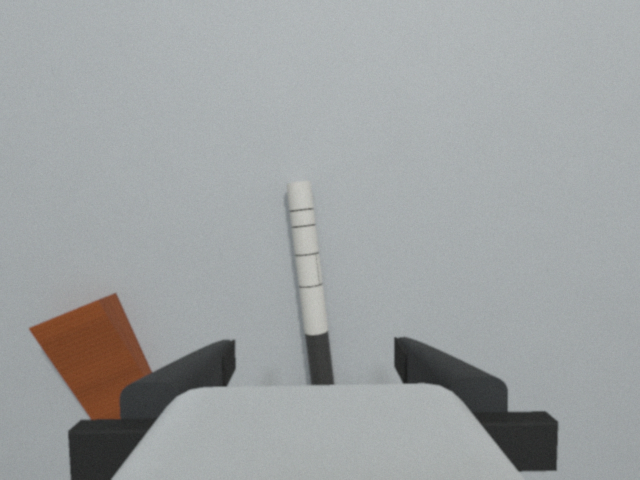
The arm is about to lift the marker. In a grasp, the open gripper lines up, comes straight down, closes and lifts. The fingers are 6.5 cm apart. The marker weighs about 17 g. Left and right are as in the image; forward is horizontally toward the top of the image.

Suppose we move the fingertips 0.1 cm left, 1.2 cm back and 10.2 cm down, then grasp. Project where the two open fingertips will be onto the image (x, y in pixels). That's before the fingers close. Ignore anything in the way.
[265, 316] and [360, 315]

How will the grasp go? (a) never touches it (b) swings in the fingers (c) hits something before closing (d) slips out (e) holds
e
